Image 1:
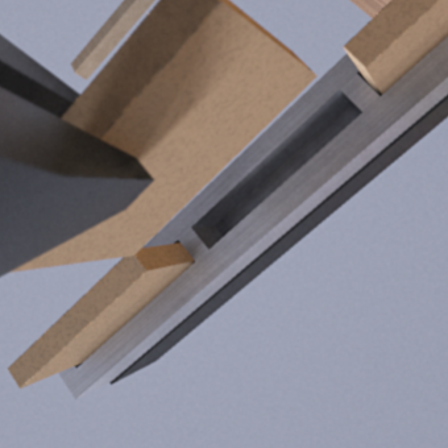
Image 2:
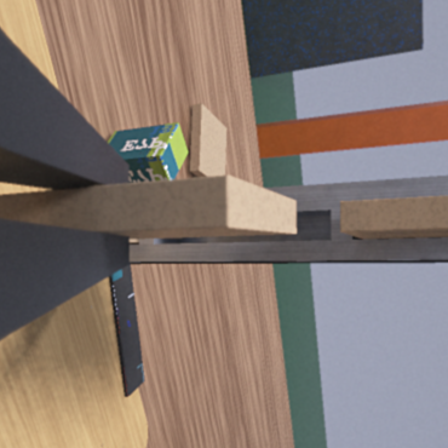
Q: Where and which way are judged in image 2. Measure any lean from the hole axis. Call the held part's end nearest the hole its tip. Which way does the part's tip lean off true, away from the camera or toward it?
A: Away
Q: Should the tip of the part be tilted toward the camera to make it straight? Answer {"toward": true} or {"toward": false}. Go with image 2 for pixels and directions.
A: {"toward": true}
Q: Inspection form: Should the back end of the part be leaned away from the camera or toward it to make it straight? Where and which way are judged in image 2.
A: The back end should be leaned 2° away from the camera.
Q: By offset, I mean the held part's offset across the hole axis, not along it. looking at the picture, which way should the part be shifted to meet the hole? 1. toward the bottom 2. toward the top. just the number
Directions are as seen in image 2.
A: 2
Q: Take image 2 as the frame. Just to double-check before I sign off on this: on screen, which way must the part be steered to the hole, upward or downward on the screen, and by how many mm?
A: Upward, 1.0 mm
